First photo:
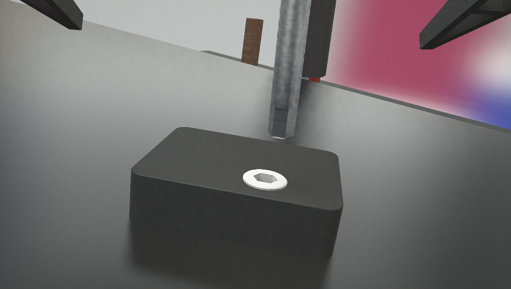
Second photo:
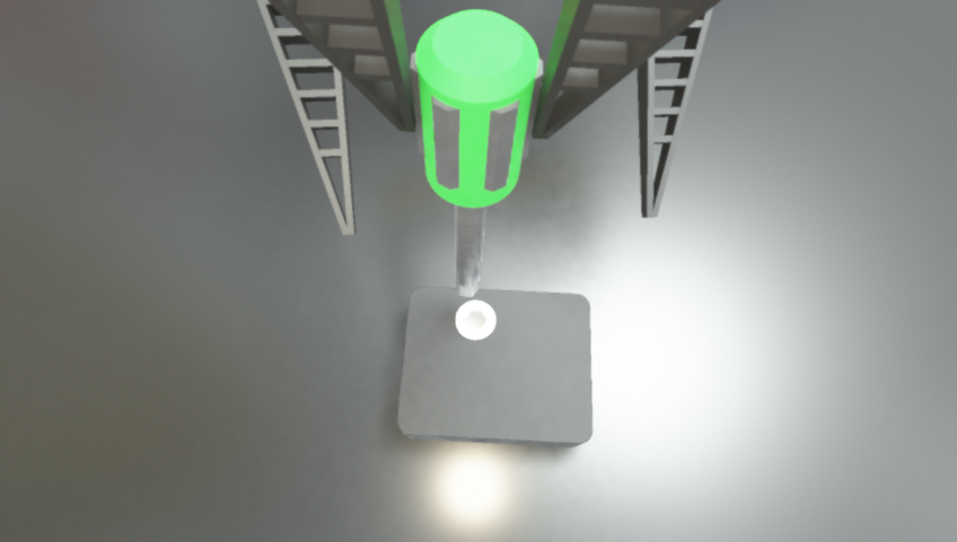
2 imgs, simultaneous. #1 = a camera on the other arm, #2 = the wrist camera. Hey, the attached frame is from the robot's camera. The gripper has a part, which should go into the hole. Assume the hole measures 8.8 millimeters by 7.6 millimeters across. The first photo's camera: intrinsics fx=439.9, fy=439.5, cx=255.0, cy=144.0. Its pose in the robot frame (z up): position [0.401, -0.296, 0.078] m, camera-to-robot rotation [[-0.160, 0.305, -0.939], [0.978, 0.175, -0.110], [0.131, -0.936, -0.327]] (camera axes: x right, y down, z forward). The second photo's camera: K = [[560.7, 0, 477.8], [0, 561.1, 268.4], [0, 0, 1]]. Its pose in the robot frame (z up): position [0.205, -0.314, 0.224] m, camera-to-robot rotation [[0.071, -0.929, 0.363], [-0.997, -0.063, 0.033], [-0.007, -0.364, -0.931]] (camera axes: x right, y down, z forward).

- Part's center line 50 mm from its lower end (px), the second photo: (470, 215)
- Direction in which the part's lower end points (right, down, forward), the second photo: [-0.04, 0.43, 0.90]
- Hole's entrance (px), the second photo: (475, 319)
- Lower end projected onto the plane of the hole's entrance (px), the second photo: (468, 303)
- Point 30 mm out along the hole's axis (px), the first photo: (278, 91)
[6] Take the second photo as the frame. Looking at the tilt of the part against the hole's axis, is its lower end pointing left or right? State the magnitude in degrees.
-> Left, 3 deg
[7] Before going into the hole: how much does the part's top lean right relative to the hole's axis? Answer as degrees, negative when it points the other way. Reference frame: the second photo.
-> 3
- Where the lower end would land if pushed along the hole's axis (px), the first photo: (272, 187)
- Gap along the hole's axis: 18 mm
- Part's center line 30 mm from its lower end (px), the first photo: (291, 36)
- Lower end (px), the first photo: (280, 134)
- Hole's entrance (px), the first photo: (265, 177)
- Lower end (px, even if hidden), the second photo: (467, 287)
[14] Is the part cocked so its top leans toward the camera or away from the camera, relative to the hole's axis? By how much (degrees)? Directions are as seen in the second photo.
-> Away, 4 deg
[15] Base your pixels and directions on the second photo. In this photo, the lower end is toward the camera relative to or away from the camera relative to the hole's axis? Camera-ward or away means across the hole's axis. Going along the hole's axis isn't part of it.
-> Away
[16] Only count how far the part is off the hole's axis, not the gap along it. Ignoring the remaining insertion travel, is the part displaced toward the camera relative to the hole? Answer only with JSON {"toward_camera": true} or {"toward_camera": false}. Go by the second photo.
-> {"toward_camera": false}
